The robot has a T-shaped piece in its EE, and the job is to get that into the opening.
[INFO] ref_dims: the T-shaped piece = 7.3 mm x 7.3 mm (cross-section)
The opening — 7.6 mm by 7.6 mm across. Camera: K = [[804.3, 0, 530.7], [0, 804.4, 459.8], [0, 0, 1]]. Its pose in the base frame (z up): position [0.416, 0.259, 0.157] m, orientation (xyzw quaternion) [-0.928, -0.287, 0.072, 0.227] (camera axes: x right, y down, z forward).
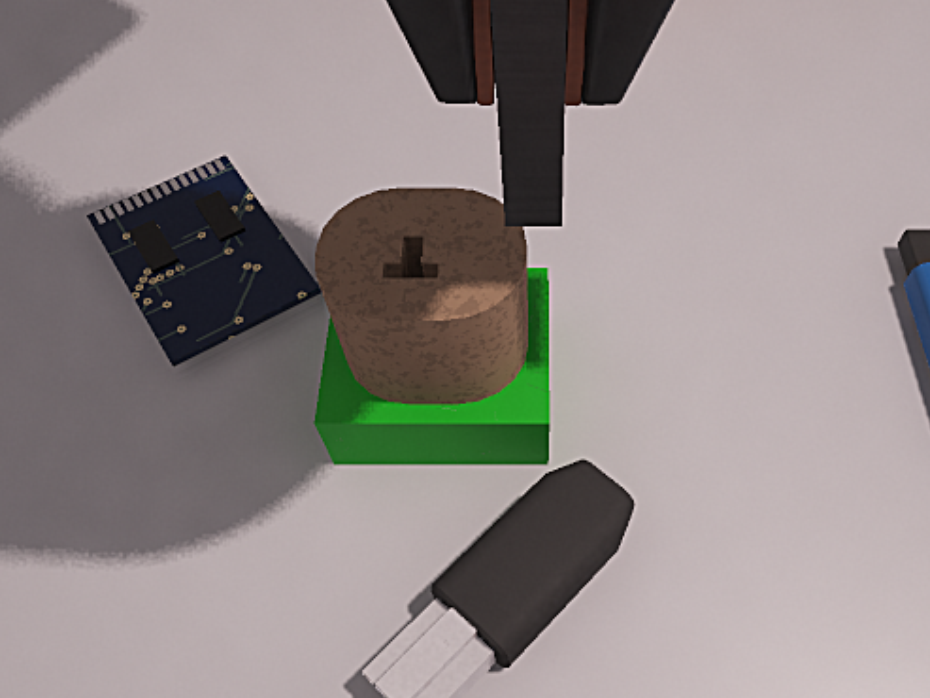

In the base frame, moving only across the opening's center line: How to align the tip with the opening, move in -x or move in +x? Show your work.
Move right ≈ -17.1 mm, along [0.76, 0.65, 0.00]
Move away from the camera ≈ 2.0 mm, along [-0.65, 0.76, 0.00]
x: -17.1 × 0.76 + 2.0 × -0.65 = -14.3 mm
So: -x

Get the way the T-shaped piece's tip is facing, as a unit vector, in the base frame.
[0.00, 0.02, -1.00]

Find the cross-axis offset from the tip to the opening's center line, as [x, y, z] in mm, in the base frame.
[-14.3, -9.6, 0.0]

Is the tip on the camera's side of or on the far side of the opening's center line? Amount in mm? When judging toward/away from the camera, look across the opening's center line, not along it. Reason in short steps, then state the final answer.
Tip at [533, 205], opening at [411, 256]
Gap along the axis ≈ 9.8 mm
Pushed straight in, it lands at [533, 256]
Its miss has a component of 11.2 px towards the camera
Scale that way ≈ 5.45 px/mm
Offset = 11.2 / 5.45 = 2.1 mm
So: camera's side, 2.1 mm

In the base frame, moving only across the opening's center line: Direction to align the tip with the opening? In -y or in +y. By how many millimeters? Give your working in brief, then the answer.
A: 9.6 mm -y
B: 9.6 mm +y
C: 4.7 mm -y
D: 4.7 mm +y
Move right ≈ -17.1 mm, along [0.76, 0.65, 0.00]
Move away from the camera ≈ 2.0 mm, along [-0.65, 0.76, 0.00]
y: -17.1 × 0.65 + 2.0 × 0.76 = -9.6 mm
So: A

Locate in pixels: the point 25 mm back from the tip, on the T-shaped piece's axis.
[529, 25]

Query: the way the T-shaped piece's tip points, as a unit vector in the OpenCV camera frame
[0.02, 0.45, 0.89]

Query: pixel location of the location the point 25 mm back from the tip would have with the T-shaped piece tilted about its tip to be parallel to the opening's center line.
[533, 23]
